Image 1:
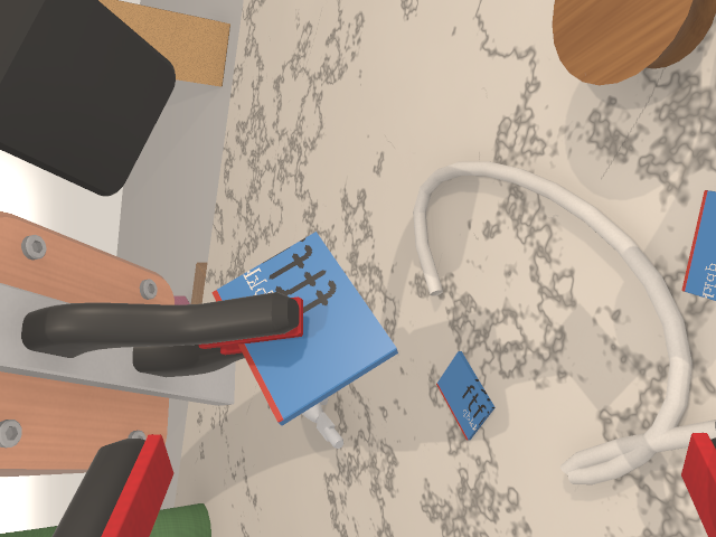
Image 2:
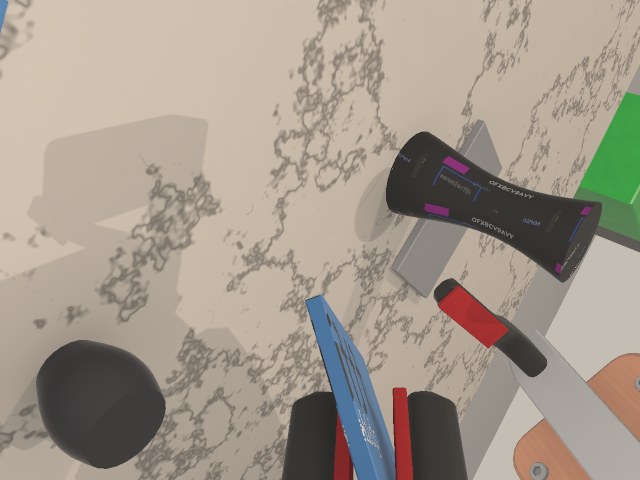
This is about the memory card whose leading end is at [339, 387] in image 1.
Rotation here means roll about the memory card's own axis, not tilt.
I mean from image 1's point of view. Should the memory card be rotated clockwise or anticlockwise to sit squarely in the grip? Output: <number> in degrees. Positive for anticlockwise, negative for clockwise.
+17

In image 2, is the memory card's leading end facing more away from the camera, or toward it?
away

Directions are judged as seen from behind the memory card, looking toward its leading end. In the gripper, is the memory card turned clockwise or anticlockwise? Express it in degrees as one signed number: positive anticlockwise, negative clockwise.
+17
